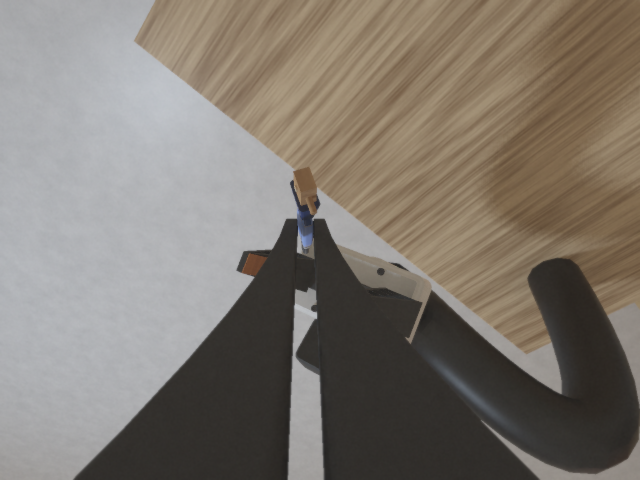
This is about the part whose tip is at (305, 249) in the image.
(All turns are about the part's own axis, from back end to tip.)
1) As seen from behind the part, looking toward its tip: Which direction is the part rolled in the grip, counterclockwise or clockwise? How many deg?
counterclockwise, 18°
